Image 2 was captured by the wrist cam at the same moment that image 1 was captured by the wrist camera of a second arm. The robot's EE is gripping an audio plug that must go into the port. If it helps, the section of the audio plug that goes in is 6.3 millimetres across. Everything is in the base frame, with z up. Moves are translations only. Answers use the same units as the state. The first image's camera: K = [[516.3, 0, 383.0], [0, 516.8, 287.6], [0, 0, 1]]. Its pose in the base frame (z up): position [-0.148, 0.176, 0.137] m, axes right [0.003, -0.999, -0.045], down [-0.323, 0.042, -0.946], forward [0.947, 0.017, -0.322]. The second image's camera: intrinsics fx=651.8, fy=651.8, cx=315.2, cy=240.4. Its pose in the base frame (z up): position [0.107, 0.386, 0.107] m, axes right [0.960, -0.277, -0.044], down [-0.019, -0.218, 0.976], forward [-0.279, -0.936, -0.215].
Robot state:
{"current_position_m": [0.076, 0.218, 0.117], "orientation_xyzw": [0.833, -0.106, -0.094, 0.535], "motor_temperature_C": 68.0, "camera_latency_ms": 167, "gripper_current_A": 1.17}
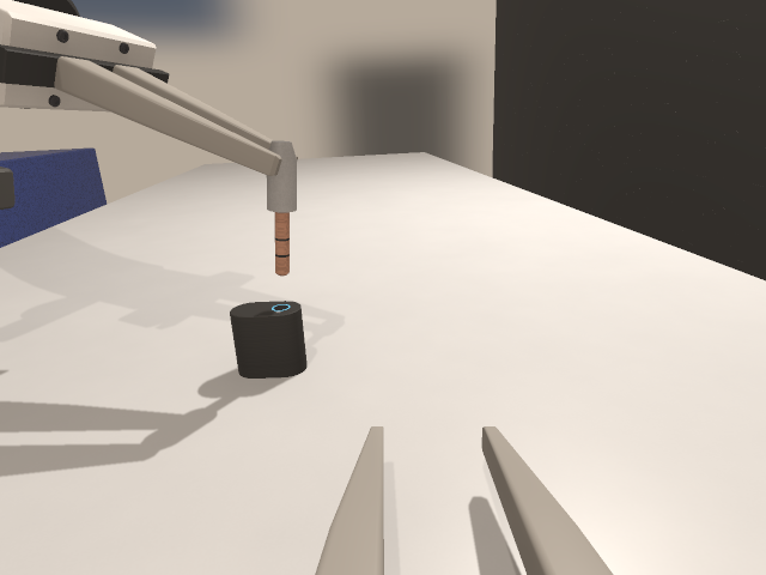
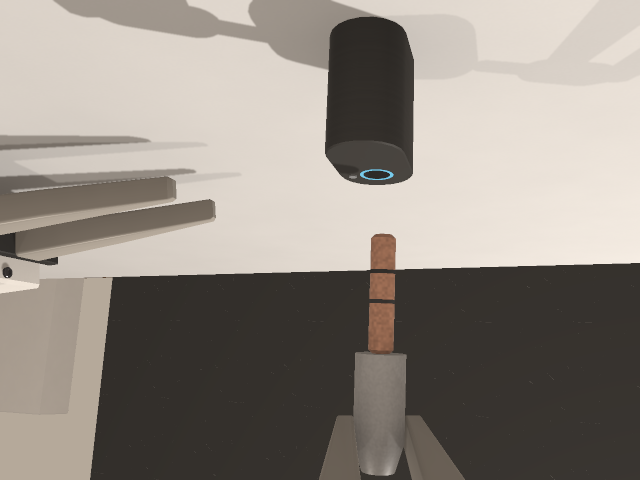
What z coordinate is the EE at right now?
0.117
